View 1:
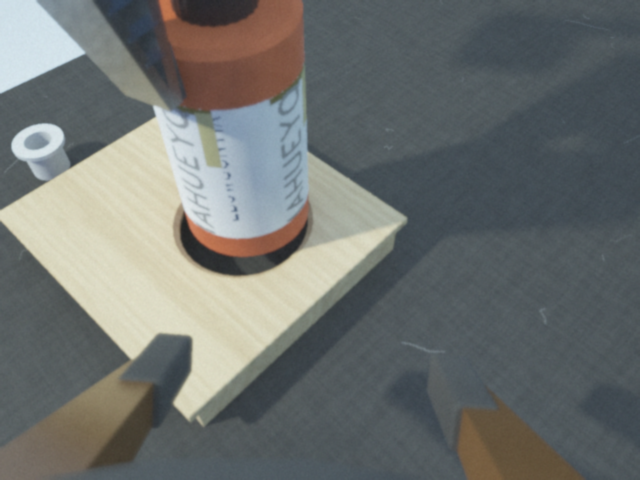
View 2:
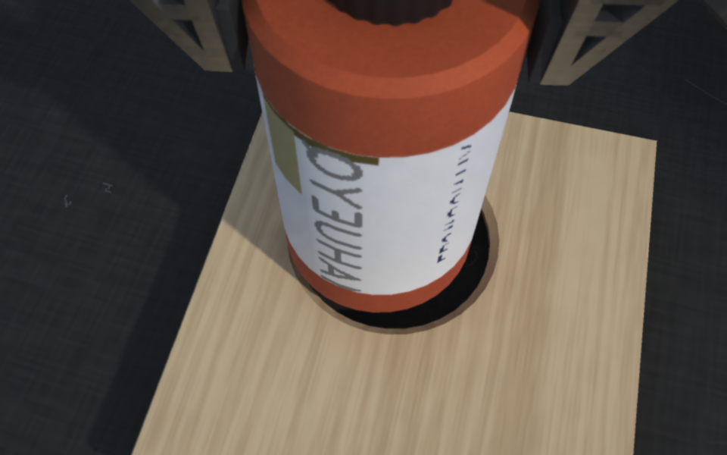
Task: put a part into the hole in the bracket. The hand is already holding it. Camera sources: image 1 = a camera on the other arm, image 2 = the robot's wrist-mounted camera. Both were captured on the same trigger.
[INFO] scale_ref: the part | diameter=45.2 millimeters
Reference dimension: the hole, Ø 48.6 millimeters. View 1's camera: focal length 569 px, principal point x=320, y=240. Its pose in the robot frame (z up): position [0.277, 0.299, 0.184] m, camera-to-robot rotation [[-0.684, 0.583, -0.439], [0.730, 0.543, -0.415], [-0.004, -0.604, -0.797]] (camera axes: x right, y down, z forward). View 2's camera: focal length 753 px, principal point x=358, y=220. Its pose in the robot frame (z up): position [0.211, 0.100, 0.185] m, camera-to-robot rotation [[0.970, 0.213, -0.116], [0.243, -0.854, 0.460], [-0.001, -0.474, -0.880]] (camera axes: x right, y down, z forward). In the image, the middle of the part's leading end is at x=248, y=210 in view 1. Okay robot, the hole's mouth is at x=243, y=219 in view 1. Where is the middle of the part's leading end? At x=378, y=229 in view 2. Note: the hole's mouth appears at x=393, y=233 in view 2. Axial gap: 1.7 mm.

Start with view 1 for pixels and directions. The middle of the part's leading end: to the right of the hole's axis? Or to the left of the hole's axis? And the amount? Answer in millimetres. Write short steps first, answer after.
Leading end at x=248, y=210, hole at x=243, y=219
Gap along the axis ≈ 1.7 mm
Pushed straight in, it lands at x=249, y=213
Its miss has a component of 7.0 px right
Scale that way ≈ 2.67 px/mm
Offset = 7.0 / 2.67 = 2.6 mm
=> 2.6 mm right

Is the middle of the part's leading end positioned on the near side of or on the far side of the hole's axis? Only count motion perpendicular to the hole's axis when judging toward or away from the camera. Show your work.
View 1: leading end at x=248, y=210, hole at x=243, y=219
View 2: leading end at x=378, y=229, hole at x=393, y=233
Let g be the gap along the axis, d the offset away from view 1's camera, and s the offset to the right in view 1
s ≈ 2.6 mm
In view 1 it looks 3.1 mm out along the axis: 0.64 g + 0.77 d - 0.01 s = 3.1
In view 2 it looks 0.8 mm out along the axis: 0.46 g - 0.64 d + 0.61 s = 0.8
Solving: g = 1.8 mm, d = 2.5 mm
=> far side

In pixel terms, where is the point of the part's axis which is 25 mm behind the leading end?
x=241, y=163

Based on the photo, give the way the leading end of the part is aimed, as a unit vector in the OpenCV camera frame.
[0.00, 0.60, 0.80]

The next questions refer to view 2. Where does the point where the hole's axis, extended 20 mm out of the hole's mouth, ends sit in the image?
x=396, y=192

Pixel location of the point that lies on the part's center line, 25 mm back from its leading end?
x=380, y=175

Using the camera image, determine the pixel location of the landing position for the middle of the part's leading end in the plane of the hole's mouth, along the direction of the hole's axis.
x=378, y=232
